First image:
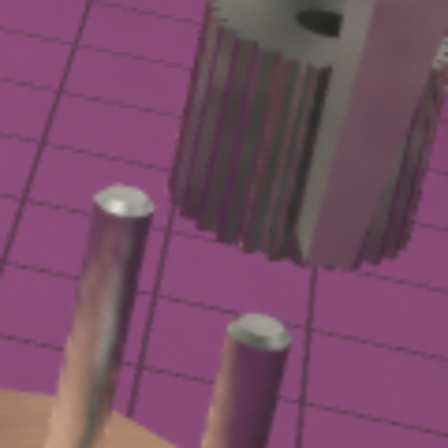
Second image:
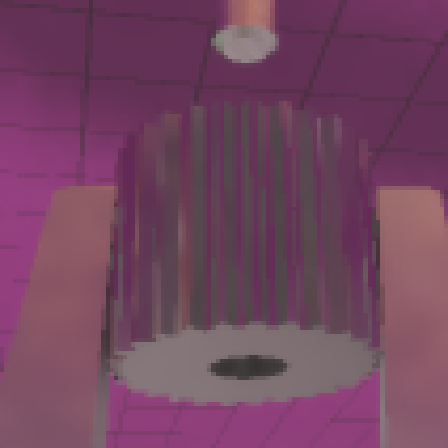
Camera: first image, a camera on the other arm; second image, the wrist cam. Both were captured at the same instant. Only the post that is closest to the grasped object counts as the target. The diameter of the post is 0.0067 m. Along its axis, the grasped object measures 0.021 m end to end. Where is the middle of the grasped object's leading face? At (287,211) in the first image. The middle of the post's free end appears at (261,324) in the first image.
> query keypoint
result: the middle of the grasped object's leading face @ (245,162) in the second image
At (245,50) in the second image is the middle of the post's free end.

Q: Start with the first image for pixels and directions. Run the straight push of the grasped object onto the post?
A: Yes. It's lined up and straight, so guide it straight on.
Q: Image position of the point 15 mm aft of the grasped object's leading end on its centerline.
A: (318,77)
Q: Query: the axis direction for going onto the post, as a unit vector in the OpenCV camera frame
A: [-0.15, 0.92, 0.36]
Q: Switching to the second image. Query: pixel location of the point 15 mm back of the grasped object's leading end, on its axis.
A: (247,307)
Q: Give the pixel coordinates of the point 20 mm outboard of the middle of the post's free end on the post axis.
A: (248,225)
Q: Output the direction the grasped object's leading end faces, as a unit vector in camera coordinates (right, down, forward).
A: [-0.06, -0.88, 0.46]
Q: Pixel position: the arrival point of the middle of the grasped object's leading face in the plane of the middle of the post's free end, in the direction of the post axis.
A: (243,50)
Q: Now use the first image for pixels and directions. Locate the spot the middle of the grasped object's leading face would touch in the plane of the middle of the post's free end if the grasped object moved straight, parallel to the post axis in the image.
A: (261,325)
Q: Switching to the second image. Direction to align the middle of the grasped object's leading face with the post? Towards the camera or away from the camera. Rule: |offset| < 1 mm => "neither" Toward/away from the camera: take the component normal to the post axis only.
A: neither
